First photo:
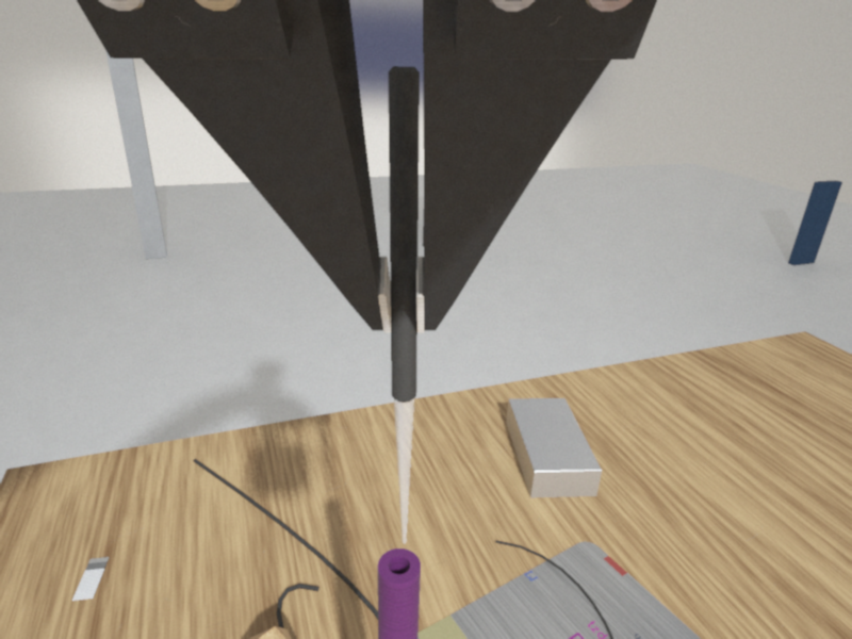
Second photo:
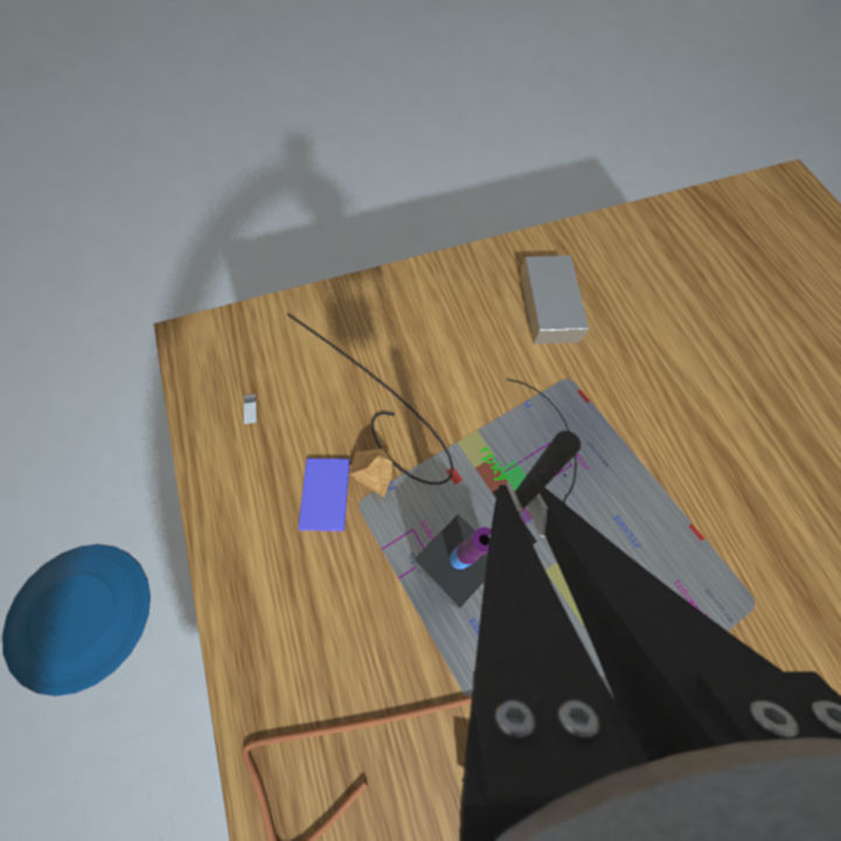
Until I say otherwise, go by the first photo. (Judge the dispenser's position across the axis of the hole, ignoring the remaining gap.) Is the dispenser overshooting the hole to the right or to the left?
right
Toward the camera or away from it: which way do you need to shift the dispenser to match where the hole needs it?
Toward
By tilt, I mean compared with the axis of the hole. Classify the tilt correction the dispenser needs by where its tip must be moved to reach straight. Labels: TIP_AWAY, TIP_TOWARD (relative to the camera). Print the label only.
TIP_AWAY
